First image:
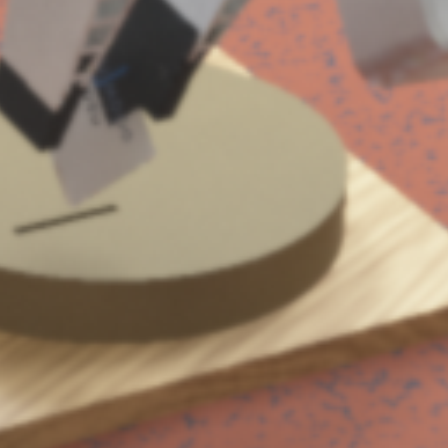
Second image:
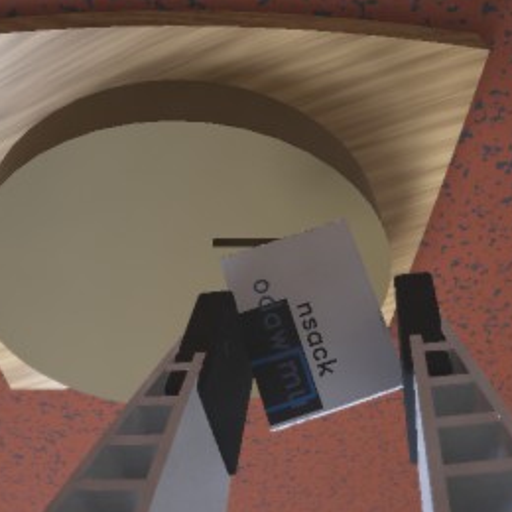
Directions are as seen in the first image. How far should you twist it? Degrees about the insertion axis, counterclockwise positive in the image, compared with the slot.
-15

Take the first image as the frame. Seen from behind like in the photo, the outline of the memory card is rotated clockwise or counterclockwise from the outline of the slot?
counterclockwise

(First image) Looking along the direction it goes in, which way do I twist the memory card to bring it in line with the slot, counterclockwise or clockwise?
Twist it 15° clockwise.

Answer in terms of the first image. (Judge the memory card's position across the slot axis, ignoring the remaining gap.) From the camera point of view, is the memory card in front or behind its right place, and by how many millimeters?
In front, 17.2 mm

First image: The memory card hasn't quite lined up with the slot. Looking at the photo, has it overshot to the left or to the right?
It has overshot to the right.

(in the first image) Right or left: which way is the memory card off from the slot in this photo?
It's off to the right.

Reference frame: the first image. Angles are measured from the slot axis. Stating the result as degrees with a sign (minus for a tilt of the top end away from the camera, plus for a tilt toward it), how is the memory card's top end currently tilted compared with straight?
-9°

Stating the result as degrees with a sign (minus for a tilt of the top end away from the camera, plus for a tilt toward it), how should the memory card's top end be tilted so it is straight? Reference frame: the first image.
+9°

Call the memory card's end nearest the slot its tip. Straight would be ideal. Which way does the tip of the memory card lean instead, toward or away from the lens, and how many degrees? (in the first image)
Toward the lens, 9°

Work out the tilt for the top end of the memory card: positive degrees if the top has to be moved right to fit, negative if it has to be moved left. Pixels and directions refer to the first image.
+20°
